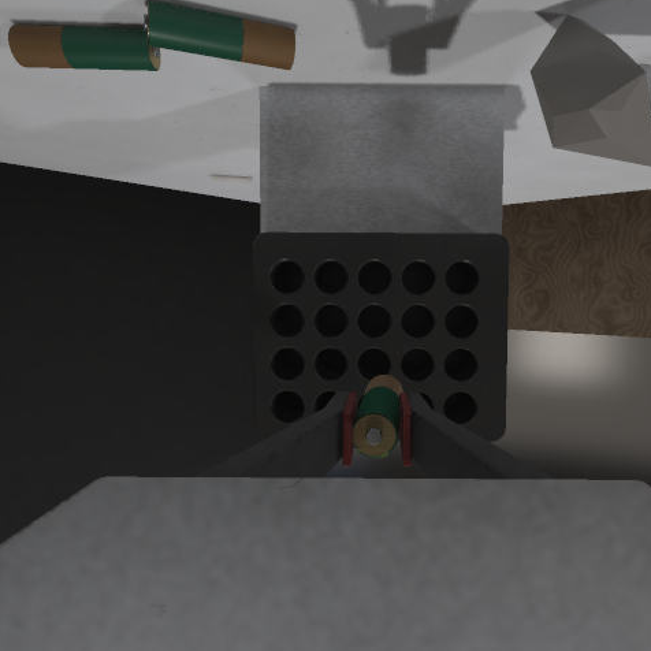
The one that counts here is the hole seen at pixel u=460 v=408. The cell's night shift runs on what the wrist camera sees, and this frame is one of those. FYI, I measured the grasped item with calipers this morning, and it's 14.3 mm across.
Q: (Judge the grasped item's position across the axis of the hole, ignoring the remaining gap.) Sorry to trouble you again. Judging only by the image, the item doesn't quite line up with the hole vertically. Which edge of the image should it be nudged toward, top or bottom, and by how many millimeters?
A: Bottom, 13 mm

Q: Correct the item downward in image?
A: Yes

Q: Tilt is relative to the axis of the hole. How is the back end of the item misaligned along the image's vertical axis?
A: Tilted down

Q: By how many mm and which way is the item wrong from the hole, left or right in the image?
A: 34 mm left

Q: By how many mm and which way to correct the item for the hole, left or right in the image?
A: 34 mm right

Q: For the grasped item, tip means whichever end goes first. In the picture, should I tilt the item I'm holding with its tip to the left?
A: Yes
